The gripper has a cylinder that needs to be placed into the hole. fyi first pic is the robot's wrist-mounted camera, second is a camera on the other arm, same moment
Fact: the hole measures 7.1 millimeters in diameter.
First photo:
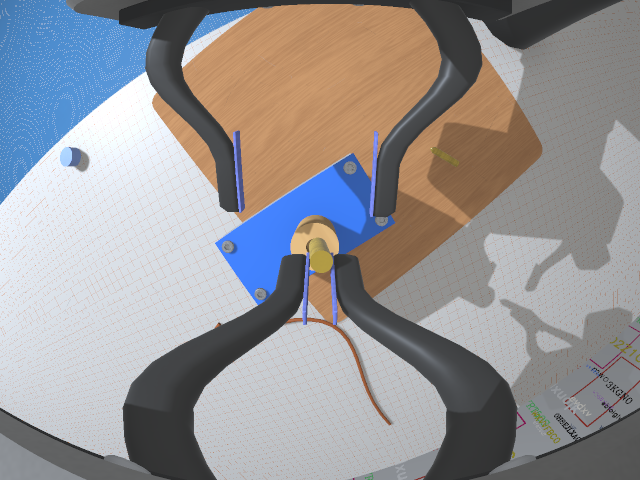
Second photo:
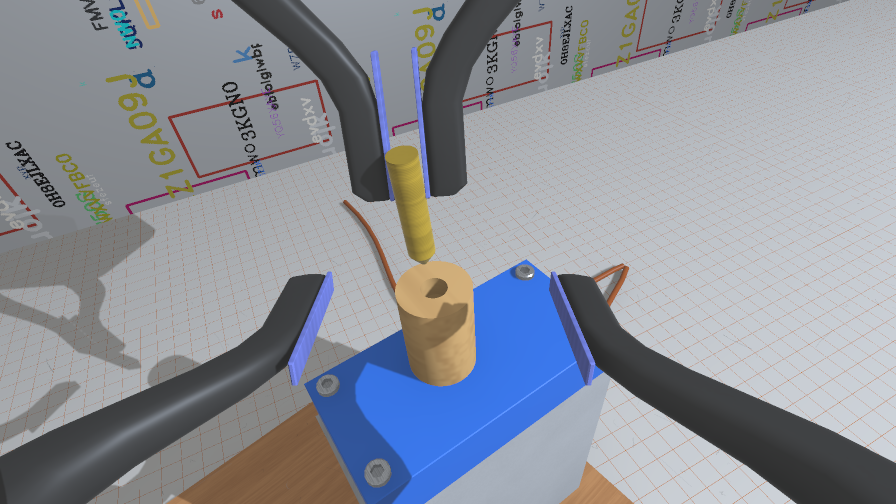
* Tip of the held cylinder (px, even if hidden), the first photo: x=317, y=244
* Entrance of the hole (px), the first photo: x=314, y=247
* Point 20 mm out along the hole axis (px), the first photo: x=313, y=259
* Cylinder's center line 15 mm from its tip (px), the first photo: x=319, y=252
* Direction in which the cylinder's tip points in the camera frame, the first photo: [-0.04, -0.14, 0.99]
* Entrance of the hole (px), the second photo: x=433, y=287
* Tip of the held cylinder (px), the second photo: x=424, y=262
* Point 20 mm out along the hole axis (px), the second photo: x=426, y=227
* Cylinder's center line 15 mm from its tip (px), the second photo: x=413, y=212
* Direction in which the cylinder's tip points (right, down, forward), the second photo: [0.12, 0.70, 0.70]
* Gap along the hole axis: 12.5 mm
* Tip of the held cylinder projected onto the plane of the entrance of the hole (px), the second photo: x=429, y=298
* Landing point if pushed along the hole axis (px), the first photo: x=317, y=238

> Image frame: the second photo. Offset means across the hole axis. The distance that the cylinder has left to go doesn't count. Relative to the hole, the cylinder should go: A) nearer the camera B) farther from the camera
B

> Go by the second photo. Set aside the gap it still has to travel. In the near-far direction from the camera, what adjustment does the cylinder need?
Move it farther from the camera.

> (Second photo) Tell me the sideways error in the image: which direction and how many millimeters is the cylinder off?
Left, 1.5 mm

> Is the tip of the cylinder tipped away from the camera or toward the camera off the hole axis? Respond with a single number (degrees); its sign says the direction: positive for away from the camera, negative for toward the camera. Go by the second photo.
+2

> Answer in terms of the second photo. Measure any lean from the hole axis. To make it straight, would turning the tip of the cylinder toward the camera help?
Yes

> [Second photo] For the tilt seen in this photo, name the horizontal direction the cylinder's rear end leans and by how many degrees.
Left, 3°

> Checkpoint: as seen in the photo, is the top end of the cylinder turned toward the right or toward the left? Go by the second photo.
left
